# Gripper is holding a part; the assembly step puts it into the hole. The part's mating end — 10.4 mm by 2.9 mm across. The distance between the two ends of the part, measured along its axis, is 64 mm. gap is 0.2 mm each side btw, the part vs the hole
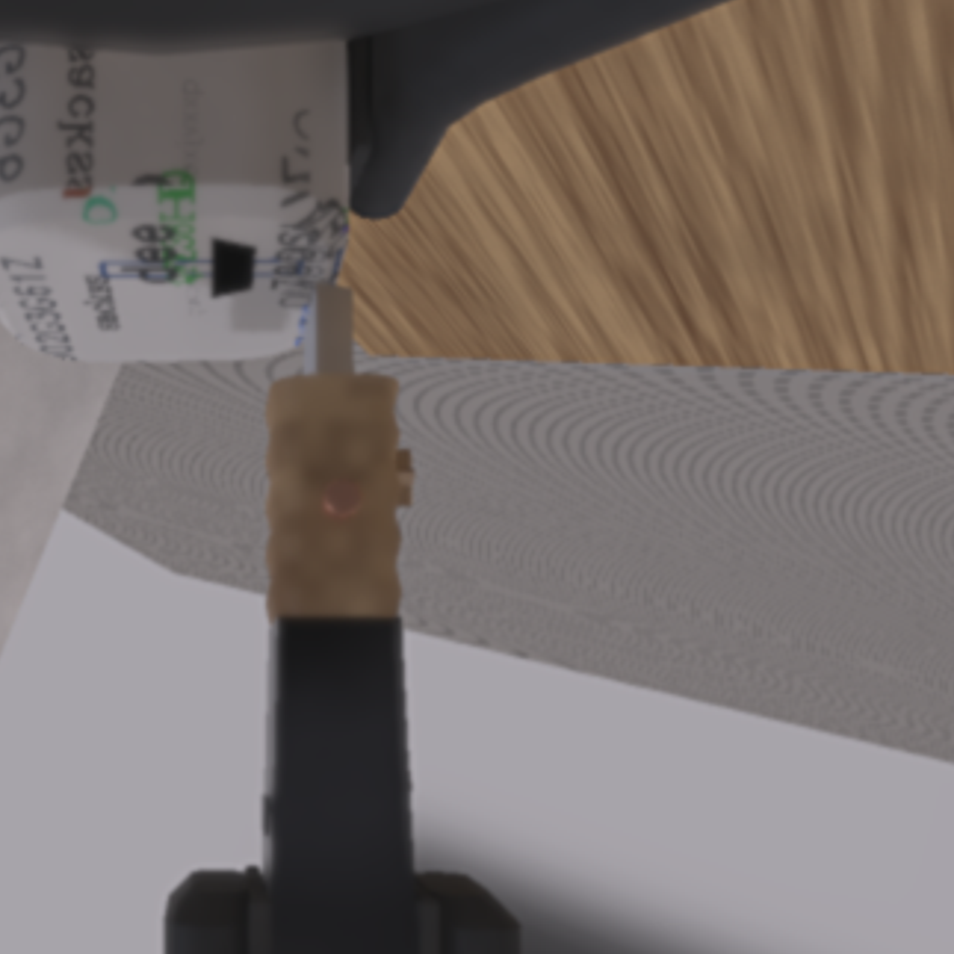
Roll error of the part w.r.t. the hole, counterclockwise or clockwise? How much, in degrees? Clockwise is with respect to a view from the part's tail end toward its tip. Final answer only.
0.0°

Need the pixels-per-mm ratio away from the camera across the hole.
5.6

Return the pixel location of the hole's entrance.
[233, 269]

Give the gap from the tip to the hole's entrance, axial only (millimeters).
2

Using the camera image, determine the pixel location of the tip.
[328, 306]

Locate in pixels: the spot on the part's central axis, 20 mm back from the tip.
[330, 557]

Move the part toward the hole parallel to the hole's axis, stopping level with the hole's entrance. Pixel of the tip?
[327, 287]

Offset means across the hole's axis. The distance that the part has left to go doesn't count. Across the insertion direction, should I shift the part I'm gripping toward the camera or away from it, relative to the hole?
I should shift it toward the camera.

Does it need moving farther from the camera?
No.
